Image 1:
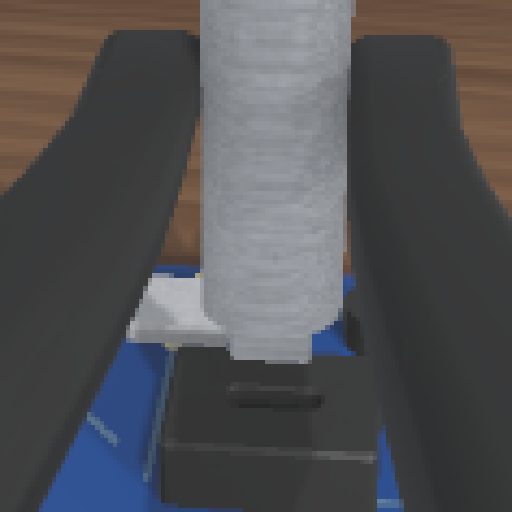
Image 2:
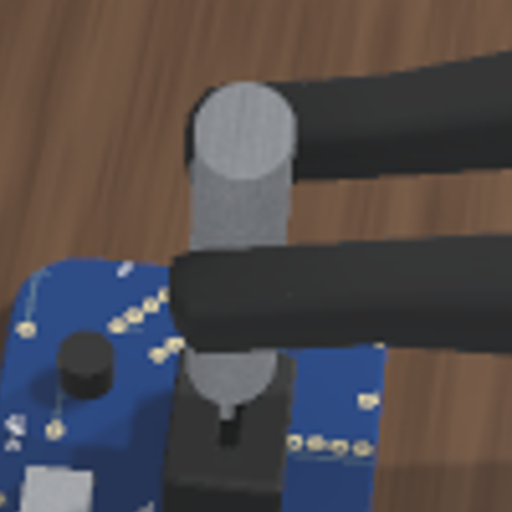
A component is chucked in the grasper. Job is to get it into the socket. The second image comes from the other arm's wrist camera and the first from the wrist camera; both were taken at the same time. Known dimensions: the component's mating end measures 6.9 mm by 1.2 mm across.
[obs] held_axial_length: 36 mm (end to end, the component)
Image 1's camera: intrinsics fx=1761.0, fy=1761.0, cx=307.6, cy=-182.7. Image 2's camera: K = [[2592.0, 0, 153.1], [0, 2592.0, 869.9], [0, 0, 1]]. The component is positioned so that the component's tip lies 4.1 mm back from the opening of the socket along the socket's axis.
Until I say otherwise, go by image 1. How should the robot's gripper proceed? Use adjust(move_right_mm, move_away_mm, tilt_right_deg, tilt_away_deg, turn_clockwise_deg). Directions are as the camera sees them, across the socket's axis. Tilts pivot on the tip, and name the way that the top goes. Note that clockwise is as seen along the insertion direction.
adjust(0.4, -0.2, 0, 0, 0)

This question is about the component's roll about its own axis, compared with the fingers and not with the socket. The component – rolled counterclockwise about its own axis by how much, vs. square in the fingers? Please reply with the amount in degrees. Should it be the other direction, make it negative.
-2
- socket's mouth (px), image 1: [274, 397]
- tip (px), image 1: [270, 356]
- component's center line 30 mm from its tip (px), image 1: [275, 38]
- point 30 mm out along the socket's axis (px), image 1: [279, 86]
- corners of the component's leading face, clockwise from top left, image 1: [230, 348], [311, 354], [310, 364], [228, 359]
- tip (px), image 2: [229, 393]
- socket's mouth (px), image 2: [230, 416]
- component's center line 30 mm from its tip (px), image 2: [241, 181]
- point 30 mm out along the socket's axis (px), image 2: [241, 210]
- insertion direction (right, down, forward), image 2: [-0.01, 0.47, 0.88]
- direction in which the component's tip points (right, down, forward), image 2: [-0.01, 0.47, 0.88]
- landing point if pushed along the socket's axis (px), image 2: [227, 419]
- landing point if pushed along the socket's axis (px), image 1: [269, 395]

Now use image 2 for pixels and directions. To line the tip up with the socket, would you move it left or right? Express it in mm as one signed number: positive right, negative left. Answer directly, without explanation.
+0.2
